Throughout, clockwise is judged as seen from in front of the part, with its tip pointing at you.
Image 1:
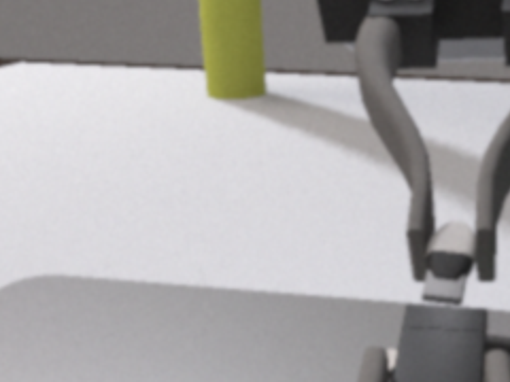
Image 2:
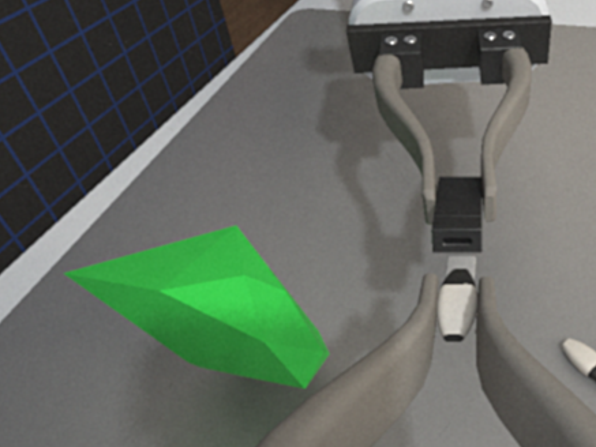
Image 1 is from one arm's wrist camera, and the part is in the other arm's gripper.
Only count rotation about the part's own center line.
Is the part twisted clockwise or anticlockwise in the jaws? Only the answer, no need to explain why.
clockwise

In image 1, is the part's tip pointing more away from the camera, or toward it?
toward

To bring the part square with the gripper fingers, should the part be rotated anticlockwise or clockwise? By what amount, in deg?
7 deg anticlockwise
